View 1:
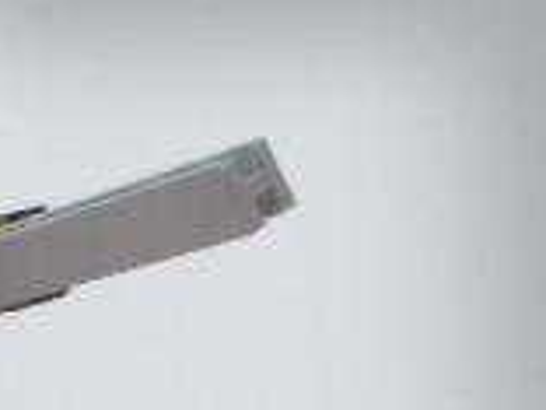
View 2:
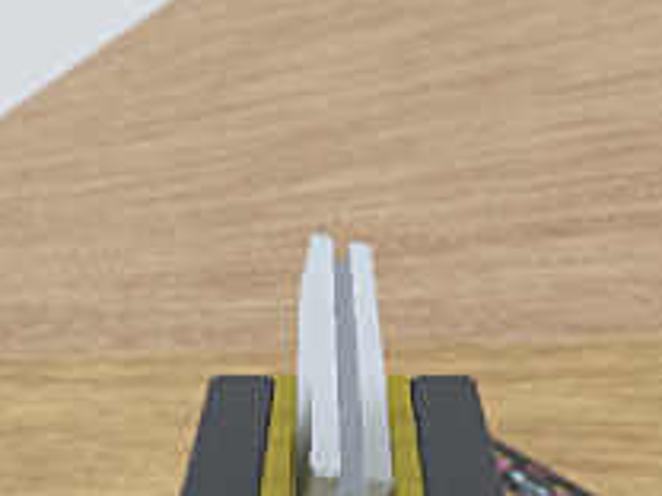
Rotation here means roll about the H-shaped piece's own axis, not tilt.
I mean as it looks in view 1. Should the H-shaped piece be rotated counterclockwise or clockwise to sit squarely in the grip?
clockwise
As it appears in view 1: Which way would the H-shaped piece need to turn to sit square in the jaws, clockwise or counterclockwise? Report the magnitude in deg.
13° clockwise
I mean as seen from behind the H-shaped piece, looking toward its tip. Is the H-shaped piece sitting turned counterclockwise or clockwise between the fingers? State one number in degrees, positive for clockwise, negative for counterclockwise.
13
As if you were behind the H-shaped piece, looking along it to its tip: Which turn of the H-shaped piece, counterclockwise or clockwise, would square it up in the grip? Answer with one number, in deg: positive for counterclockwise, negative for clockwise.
13
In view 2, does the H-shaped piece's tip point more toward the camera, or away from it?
away
